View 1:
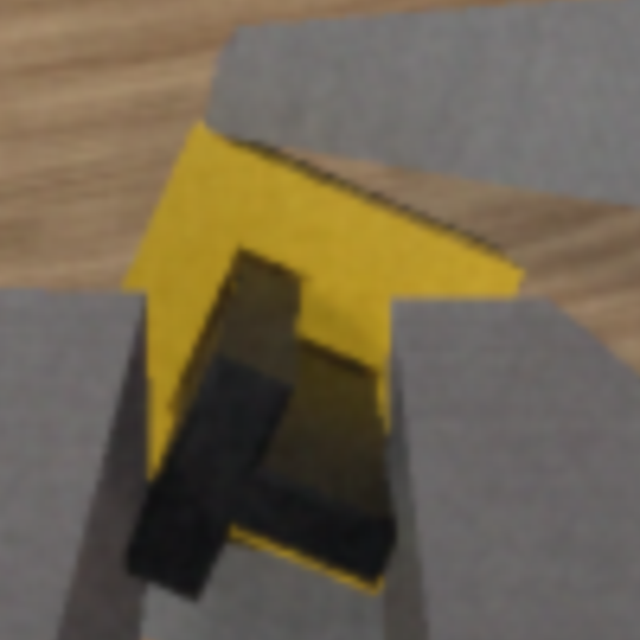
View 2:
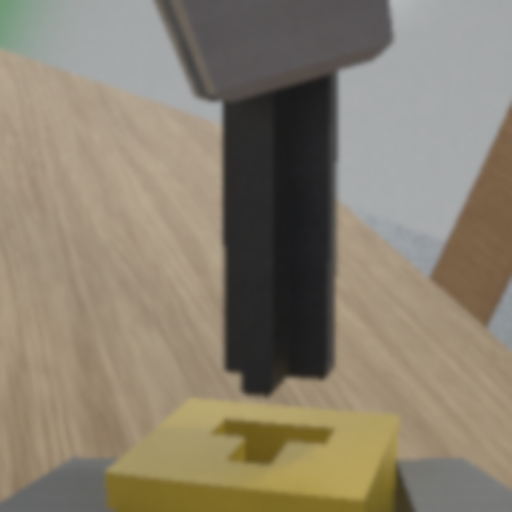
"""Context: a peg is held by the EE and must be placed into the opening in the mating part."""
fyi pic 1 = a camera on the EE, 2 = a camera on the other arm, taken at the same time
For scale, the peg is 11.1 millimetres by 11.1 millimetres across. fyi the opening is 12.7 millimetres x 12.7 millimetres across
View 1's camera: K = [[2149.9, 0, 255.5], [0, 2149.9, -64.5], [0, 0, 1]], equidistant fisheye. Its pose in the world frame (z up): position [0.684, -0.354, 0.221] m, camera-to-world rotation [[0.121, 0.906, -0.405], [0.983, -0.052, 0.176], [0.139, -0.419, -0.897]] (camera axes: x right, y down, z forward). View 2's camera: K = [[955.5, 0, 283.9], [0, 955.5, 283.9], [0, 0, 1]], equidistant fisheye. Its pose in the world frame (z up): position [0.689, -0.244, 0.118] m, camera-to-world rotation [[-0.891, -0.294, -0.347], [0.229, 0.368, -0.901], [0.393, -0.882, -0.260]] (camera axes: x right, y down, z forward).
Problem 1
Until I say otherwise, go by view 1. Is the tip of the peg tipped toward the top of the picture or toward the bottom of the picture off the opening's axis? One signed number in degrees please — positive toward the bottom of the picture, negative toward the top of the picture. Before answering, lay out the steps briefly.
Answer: Tip at (288, 369)
30 mm back along its center line: (282, 450)
If it were straight, that would be at (283, 449)
The difference has a component of 1.4 px toward the bottom of the picture
At about 18.67 px/mm, that's 1.4 / 18.67 = 0.1 mm
Its tail end leans asin(0.1 / 30) = 0° that way
=> 0

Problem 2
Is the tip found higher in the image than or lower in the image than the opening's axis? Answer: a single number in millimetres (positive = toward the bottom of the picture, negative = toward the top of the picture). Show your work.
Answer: Tip at (288, 369), opening at (285, 365)
Gap along the axis ≈ 6.5 mm
Pushed straight in, it lands at (289, 356)
Its miss has a component of 8.7 px toward the top of the picture
Scale that way ≈ 14.25 px/mm
Offset = 8.7 / 14.25 = 0.6 mm
=> -0.6
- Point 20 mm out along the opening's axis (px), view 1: (282, 411)
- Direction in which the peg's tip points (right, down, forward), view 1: [0.03, 0.06, 1.00]
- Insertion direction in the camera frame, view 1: [0.02, 0.06, 1.00]
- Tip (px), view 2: (271, 382)
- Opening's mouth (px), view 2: (264, 442)
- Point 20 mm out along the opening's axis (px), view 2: (265, 251)
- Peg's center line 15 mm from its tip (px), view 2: (271, 236)
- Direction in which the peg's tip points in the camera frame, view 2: [0.00, 0.98, 0.18]
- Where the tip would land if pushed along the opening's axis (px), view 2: (270, 442)

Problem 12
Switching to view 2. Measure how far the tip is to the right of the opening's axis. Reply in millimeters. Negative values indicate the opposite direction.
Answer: 0.6

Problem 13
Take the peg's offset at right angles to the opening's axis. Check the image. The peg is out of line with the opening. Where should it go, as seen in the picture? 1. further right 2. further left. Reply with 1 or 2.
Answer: 2
